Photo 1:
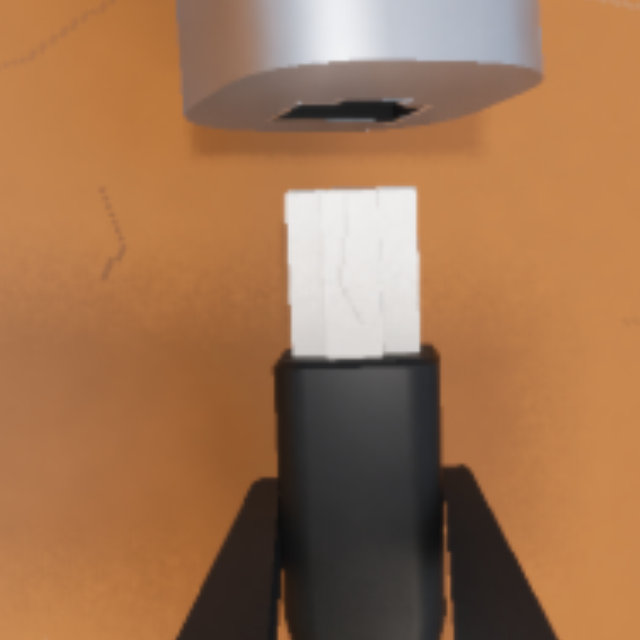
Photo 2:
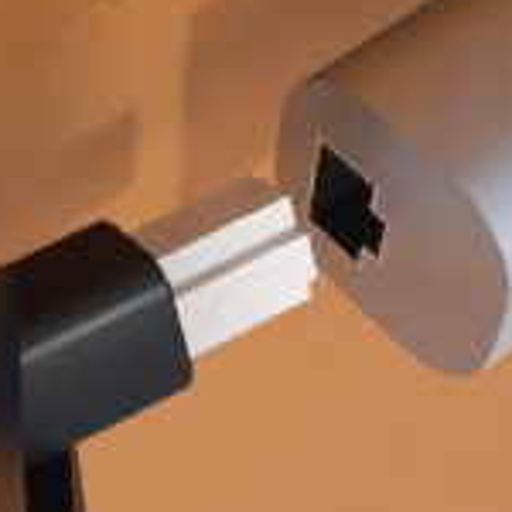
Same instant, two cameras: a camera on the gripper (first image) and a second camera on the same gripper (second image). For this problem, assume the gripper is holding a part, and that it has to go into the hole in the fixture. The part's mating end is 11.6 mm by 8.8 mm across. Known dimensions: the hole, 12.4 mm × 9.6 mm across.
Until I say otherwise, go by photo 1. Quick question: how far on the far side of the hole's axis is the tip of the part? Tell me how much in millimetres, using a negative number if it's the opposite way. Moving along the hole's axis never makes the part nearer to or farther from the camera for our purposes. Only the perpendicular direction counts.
0.7
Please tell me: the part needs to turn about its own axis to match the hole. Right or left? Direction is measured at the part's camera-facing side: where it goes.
Right
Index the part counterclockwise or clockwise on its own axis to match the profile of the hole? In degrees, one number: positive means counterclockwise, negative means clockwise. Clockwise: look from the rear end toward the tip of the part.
-26
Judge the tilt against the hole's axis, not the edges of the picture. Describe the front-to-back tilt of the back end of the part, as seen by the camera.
Leaning away from the camera
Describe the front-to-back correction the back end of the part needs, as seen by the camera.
Leaning toward the camera
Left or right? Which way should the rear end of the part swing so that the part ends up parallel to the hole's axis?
Right
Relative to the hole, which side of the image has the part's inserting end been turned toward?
Right
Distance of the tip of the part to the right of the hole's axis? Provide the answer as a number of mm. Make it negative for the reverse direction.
-0.2
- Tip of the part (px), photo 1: x=352, y=188
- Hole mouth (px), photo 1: x=349, y=112
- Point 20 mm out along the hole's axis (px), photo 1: x=364, y=333
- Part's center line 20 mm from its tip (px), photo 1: x=359, y=405
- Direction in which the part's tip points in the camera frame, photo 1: [-0.03, -0.98, -0.18]
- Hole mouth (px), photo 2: x=340, y=203
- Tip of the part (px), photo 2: x=283, y=234
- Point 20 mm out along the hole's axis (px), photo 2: x=183, y=308
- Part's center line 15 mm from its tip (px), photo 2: x=149, y=300
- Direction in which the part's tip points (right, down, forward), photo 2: [0.88, -0.43, 0.20]
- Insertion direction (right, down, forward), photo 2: [0.80, -0.52, 0.31]
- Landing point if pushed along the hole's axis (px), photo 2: x=335, y=199
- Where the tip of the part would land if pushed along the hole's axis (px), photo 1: x=346, y=114
